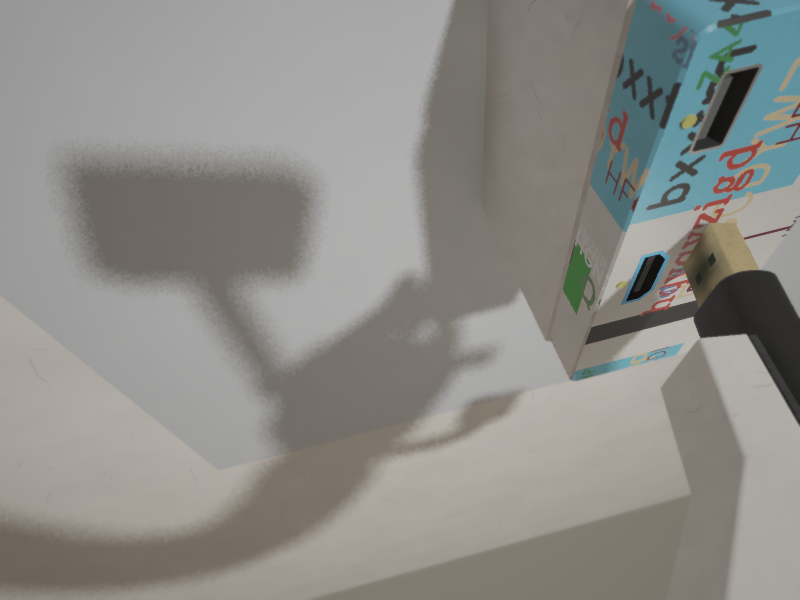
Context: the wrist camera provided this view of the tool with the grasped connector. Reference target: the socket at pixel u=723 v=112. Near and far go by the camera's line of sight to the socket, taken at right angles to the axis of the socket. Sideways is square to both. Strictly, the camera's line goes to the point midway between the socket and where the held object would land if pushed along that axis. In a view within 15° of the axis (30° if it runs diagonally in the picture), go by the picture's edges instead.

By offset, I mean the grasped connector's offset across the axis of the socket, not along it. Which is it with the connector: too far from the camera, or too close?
Too far from the camera, 26.0 mm.
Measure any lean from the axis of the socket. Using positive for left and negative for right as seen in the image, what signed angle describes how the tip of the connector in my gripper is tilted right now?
-10°
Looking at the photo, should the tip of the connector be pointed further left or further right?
It should be pointed further left.
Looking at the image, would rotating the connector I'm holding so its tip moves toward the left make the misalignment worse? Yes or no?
No
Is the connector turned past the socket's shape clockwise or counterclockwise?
clockwise
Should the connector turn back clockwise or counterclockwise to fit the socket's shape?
counterclockwise
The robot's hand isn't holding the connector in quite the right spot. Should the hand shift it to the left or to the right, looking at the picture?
It should shift it to the right.
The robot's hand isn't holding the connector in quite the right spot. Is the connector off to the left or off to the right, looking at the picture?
It's off to the left.
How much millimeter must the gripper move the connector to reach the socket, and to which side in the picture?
13.8 mm to the right
